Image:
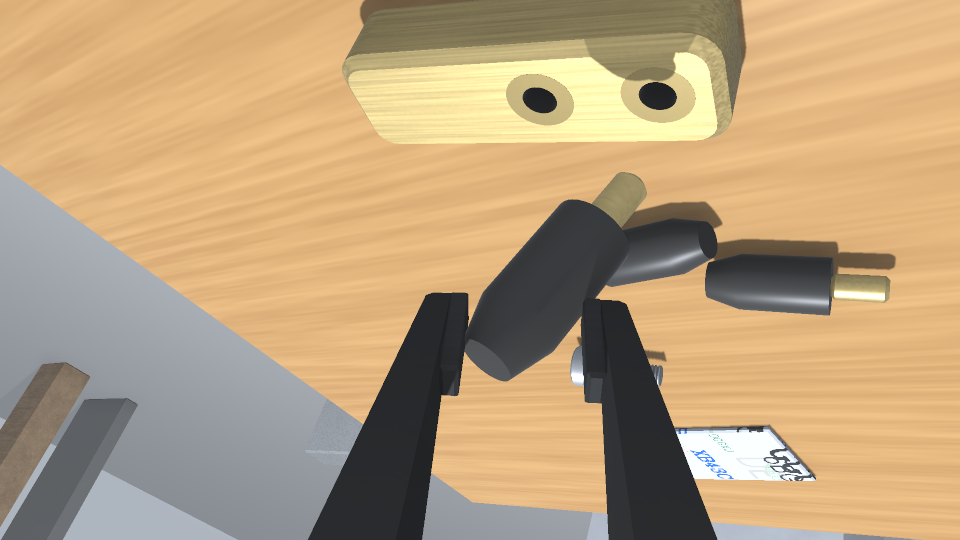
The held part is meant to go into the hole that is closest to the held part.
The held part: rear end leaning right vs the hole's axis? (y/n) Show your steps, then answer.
Tip at [633, 183]
30 mm back along its center line: [513, 326]
If it were straight, that would be at [587, 359]
The difference has a component of 80.0 px left
At about 7.67 px/mm, that's 80.0 / 7.67 = 10.4 mm
Its rear end leans asin(10.4 / 30) = 20° that way, so its tip points right
Answer: No

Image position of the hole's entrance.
[657, 96]

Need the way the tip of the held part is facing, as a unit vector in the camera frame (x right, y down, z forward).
[0.61, -0.68, 0.42]

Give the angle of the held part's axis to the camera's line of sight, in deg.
54°

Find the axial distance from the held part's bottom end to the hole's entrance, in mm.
19.0 mm

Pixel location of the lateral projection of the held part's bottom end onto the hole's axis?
[634, 186]

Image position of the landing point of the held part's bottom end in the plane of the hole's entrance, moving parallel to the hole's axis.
[657, 92]

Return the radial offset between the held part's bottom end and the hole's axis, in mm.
0.9 mm
